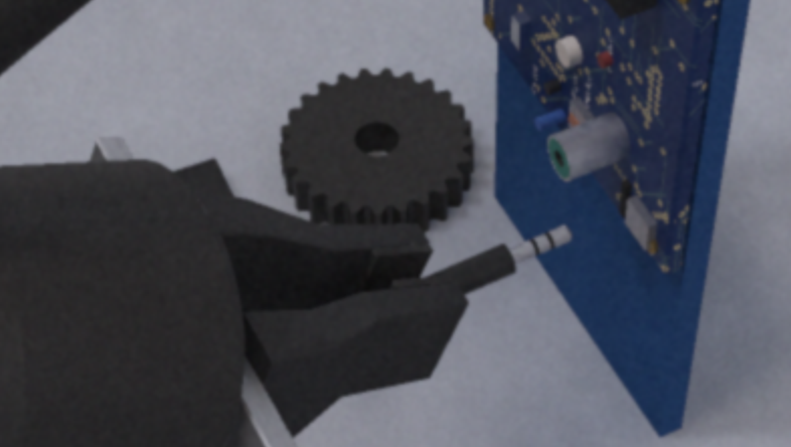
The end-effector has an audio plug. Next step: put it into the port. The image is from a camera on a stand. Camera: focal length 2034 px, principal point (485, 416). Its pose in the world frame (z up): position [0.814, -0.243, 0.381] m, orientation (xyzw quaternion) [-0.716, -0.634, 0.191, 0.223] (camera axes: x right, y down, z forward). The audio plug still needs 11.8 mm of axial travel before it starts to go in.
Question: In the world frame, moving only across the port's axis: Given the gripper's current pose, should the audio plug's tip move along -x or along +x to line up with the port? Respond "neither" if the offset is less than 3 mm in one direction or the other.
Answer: -x
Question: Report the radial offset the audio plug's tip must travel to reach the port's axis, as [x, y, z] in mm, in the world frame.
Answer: [-23.3, -8.8, -8.2]
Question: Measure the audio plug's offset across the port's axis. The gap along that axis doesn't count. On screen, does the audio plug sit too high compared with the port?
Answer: No
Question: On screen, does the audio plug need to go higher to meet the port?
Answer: Yes
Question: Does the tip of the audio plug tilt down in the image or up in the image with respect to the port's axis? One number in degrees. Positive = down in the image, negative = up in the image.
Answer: -1.3
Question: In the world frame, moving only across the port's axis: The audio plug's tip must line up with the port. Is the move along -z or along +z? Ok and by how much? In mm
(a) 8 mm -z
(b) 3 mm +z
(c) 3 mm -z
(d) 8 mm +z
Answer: a
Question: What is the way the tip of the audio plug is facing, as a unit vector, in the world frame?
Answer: [-0.33, 0.94, 0.07]
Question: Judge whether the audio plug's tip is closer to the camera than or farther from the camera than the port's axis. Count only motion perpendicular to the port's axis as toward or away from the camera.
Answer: closer
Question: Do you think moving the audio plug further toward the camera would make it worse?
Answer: Yes
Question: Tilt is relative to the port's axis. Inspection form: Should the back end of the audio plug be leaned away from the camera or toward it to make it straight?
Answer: The back end should be leaned 4.2° toward the camera.
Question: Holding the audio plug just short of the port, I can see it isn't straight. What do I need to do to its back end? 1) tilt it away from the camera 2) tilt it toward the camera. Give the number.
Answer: 2
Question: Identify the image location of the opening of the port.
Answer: (559, 158)
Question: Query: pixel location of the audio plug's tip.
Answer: (569, 232)
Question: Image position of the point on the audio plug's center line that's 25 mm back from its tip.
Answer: (461, 278)
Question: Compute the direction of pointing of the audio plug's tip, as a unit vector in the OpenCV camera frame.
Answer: [0.89, -0.40, 0.20]
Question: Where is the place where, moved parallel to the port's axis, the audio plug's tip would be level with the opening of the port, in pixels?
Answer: (618, 212)
